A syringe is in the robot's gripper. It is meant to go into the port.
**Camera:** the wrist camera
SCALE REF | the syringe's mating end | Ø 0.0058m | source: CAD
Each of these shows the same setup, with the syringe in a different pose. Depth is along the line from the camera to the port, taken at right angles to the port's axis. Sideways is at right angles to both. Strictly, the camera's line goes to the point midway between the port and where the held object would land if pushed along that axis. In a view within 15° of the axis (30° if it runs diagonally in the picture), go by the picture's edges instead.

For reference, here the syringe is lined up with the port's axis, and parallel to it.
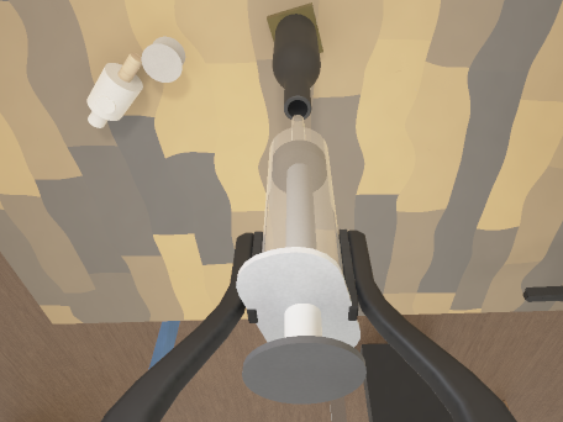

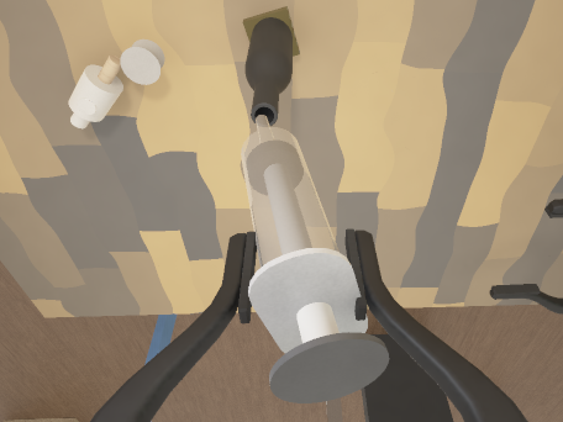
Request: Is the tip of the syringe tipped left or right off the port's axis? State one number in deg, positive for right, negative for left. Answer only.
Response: -11
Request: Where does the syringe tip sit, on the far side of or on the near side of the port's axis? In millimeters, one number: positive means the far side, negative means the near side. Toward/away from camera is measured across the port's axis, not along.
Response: -6.0
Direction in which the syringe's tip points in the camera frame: [-0.21, -0.64, 0.74]
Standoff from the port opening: 14.2 mm

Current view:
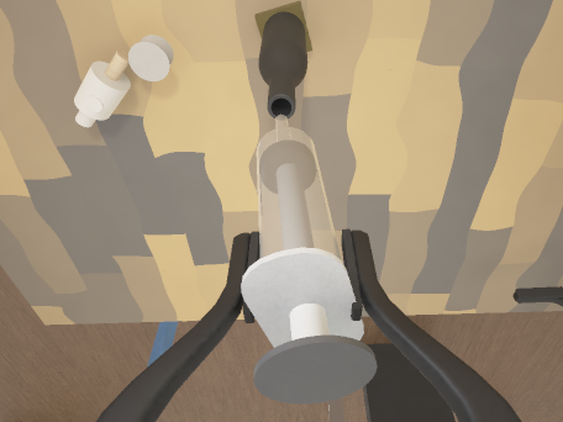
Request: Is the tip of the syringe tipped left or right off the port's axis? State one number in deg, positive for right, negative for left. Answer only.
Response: -5
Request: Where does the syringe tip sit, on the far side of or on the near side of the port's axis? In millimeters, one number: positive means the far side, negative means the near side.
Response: +1.3
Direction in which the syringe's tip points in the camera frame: [-0.11, -0.65, 0.76]
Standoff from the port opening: 7.7 mm

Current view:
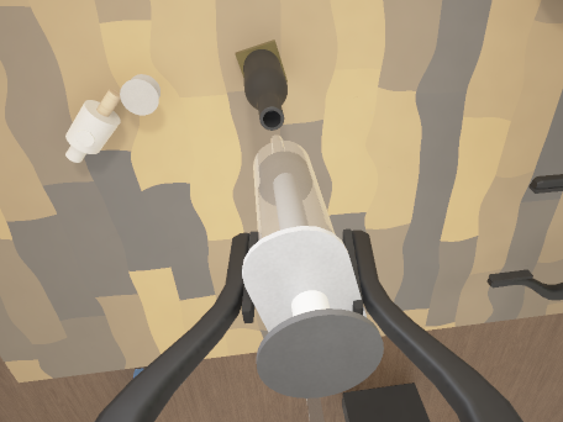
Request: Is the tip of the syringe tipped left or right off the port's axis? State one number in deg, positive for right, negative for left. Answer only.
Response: 0
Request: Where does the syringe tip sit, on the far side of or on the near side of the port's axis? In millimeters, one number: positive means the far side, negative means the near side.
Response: -1.3
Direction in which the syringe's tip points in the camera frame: [-0.13, -0.54, 0.83]
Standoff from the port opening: 28.1 mm

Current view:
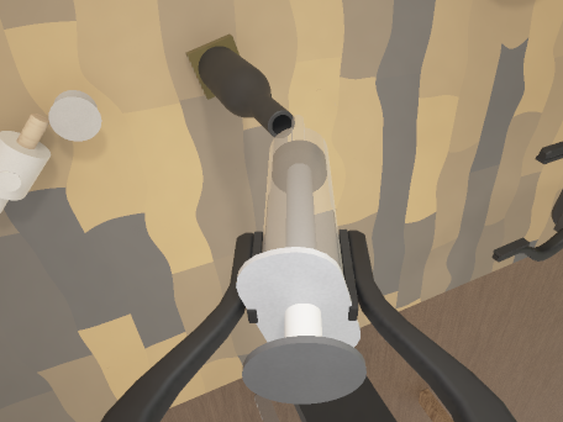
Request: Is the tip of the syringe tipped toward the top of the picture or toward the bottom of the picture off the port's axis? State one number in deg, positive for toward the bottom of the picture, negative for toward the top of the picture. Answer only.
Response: -22
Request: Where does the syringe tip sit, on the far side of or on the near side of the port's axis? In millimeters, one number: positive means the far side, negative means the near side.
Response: +3.6
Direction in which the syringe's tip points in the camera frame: [-0.02, -0.65, 0.76]
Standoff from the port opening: 1.1 mm

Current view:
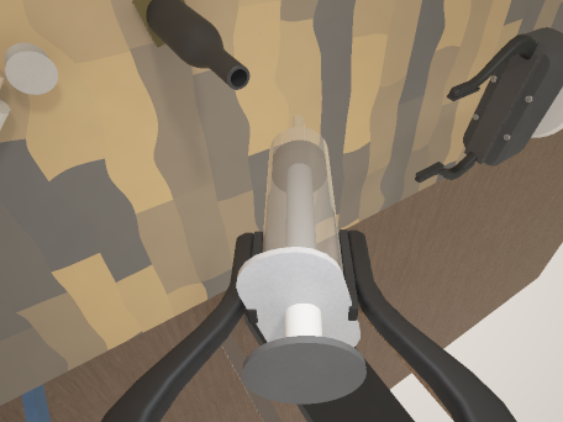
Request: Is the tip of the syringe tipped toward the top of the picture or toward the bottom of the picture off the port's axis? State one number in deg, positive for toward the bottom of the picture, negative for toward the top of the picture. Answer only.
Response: -21
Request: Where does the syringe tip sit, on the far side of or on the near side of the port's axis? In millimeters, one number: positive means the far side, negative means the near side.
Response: +2.3
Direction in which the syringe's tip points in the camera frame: [-0.02, -0.65, 0.76]
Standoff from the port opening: 45.6 mm
